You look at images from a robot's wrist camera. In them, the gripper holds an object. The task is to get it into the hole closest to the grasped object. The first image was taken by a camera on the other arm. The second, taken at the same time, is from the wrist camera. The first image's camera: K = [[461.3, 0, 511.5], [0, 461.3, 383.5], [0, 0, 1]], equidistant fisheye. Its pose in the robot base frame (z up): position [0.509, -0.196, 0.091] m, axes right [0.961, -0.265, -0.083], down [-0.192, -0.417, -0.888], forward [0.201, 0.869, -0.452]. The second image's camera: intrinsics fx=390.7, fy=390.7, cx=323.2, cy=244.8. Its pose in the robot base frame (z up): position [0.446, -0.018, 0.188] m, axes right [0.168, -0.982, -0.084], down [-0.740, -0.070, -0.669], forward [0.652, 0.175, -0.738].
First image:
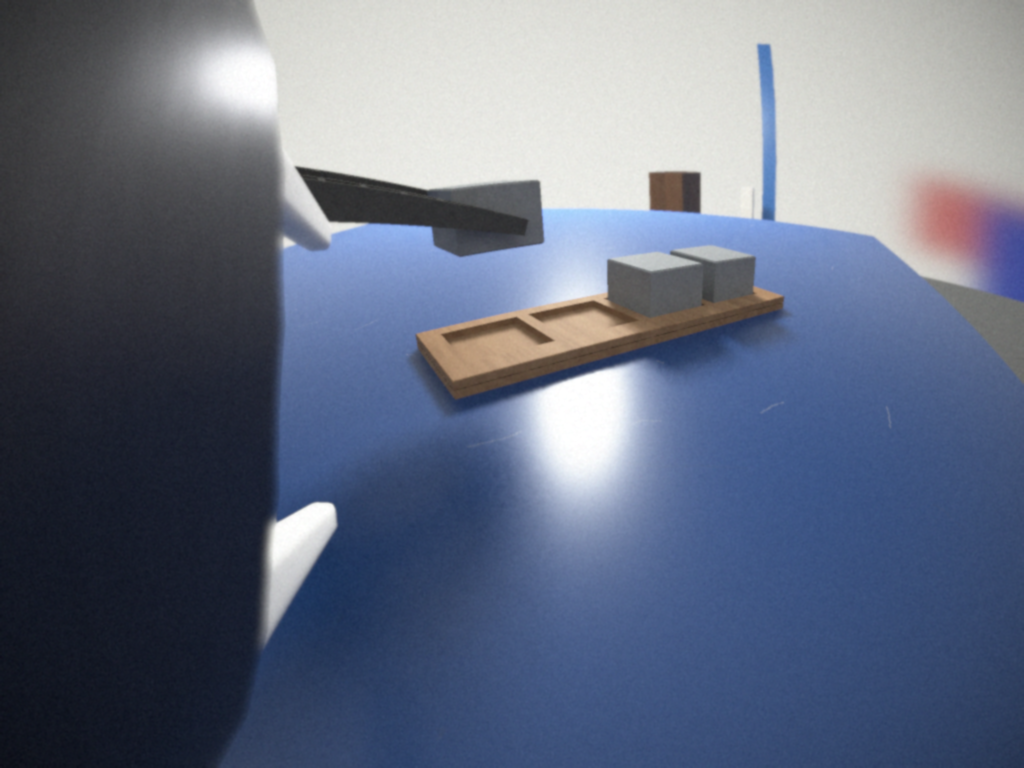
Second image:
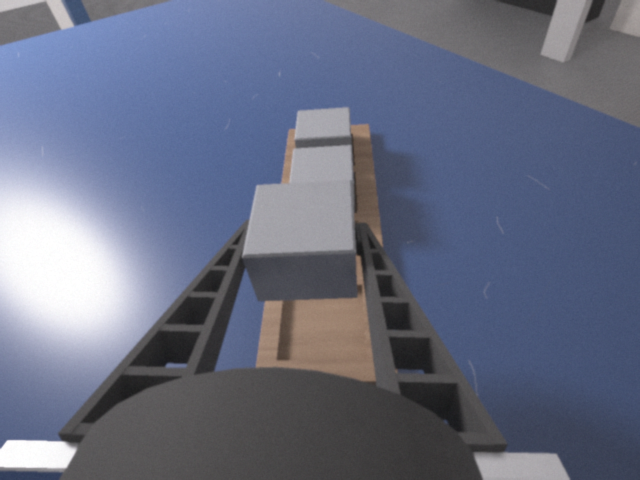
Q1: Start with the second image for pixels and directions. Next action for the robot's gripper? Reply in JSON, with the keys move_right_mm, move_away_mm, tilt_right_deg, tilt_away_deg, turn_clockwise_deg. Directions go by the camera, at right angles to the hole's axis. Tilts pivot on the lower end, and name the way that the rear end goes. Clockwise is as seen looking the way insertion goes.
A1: {"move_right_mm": 1.3, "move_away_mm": -1.2, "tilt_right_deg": 0, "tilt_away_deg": 0, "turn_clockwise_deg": 0}
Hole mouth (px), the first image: (494, 337)
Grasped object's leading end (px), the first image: (486, 244)
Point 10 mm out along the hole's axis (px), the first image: (493, 318)
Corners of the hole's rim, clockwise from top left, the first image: (440, 334), (516, 316), (555, 340), (467, 363)
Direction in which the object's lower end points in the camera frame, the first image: [0.08, 0.89, 0.45]
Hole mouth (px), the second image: (322, 319)
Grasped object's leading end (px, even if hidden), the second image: (309, 262)
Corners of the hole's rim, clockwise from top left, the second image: (283, 287), (362, 284), (366, 358), (276, 360)
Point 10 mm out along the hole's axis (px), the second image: (320, 309)
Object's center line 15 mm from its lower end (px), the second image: (305, 239)
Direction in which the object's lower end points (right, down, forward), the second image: [0.08, 0.67, 0.74]
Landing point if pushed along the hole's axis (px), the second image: (319, 318)
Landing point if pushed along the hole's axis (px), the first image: (495, 335)
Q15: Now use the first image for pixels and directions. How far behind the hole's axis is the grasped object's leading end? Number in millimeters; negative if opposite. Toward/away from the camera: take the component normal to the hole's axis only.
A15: 1.8
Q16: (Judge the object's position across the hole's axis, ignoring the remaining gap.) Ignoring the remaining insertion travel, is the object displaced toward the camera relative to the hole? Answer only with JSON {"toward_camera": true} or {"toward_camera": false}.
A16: {"toward_camera": false}
